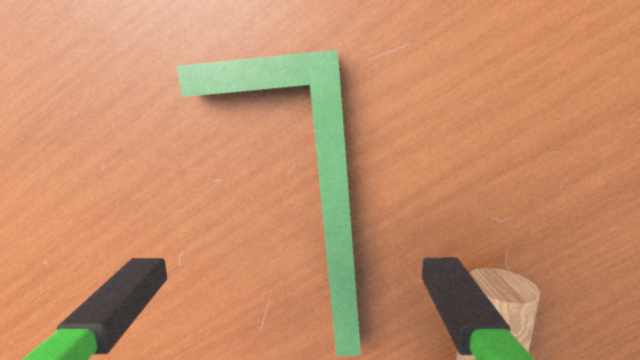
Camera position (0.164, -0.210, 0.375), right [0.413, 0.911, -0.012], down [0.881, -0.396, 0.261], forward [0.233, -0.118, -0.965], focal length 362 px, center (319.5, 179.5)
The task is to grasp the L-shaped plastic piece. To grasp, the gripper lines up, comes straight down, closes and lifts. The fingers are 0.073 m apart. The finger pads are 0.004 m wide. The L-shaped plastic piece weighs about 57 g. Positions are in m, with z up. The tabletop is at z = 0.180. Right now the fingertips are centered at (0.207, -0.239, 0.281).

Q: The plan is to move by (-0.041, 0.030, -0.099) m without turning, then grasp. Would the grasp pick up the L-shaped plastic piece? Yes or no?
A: No

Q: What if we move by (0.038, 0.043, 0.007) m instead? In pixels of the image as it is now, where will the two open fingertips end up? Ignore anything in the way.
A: (360, 335) and (623, 336)

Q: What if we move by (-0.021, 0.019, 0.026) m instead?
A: (138, 210) and (510, 208)
